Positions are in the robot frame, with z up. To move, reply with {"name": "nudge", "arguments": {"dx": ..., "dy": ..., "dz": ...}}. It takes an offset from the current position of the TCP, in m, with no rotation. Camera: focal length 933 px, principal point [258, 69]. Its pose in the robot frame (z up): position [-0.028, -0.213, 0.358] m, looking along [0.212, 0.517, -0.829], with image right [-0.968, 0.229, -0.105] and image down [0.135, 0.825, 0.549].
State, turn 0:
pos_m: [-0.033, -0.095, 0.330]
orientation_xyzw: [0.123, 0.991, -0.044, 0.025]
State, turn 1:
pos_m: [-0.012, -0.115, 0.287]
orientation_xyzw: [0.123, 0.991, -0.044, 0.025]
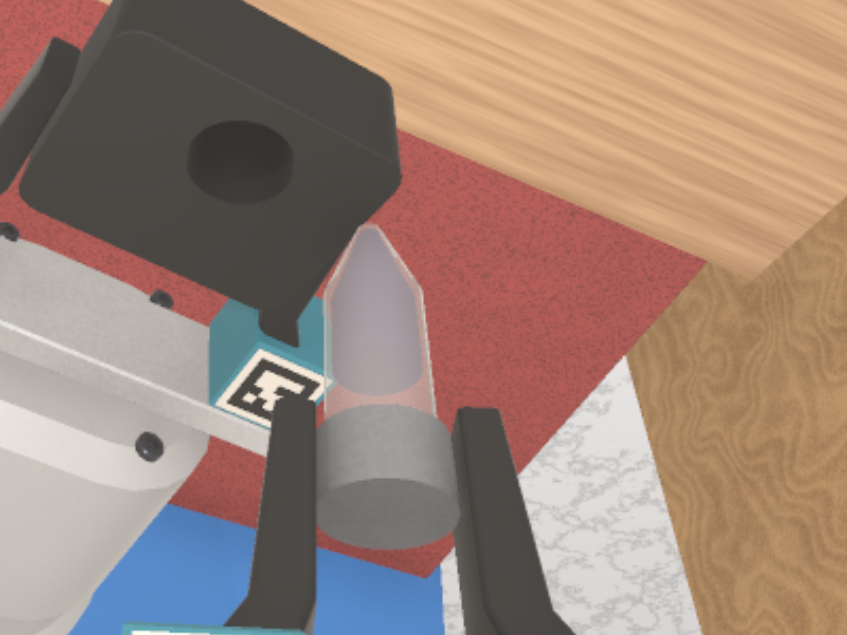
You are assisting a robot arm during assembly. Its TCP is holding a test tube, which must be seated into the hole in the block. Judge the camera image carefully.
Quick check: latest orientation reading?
[0.123, 0.991, -0.044, 0.025]

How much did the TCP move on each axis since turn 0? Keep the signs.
[0.021, -0.020, -0.043]
